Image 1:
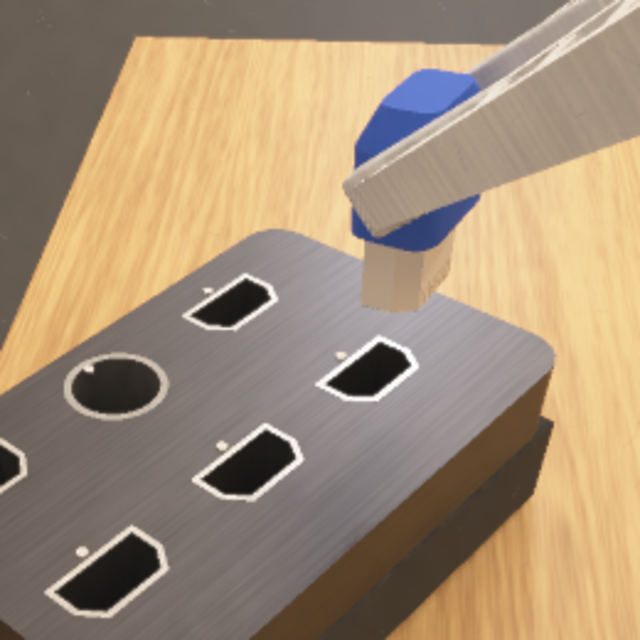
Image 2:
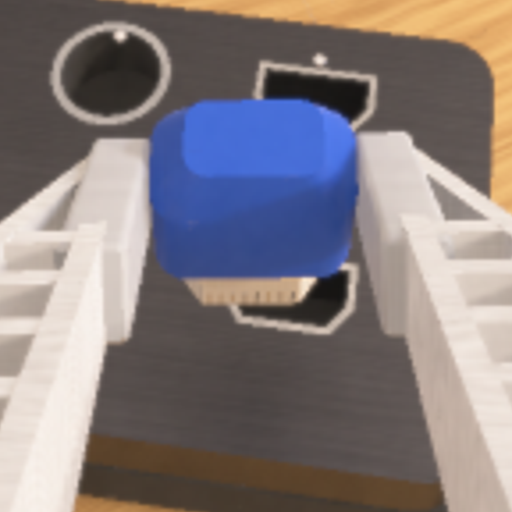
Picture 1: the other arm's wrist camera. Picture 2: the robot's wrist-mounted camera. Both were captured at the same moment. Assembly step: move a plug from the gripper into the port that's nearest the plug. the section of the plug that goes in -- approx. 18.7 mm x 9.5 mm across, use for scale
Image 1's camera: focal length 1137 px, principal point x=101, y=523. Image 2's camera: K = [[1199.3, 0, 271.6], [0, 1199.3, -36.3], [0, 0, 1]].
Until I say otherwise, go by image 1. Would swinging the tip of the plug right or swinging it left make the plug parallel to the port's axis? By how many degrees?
Left, 3 deg

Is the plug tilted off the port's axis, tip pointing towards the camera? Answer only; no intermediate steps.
Yes

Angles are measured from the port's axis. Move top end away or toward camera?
toward

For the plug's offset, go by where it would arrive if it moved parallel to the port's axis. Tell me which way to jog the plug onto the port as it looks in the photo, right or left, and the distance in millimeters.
Left, 4.4 millimeters

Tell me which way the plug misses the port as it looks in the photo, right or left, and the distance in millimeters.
Right, 4.4 millimeters

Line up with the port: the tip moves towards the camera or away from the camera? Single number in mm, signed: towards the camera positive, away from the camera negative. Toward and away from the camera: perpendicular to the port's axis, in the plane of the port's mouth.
-8.2

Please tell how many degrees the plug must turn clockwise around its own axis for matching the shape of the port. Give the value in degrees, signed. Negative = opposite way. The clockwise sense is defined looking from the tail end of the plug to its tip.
+10

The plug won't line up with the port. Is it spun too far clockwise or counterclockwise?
It's spun 10° too far counterclockwise.
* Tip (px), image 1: x=408, y=287
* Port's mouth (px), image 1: x=372, y=371
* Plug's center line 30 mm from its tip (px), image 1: x=425, y=124
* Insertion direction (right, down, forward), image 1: [0.06, 0.70, 0.71]
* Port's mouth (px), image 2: x=288, y=291
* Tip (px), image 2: x=250, y=271
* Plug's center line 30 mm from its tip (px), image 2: x=253, y=161
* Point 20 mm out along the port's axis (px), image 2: x=291, y=240
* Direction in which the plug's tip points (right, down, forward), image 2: [-0.03, 0.64, 0.77]
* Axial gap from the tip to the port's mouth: 25.9 mm
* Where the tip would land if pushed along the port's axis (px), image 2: x=250, y=336
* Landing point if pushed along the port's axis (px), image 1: x=391, y=400
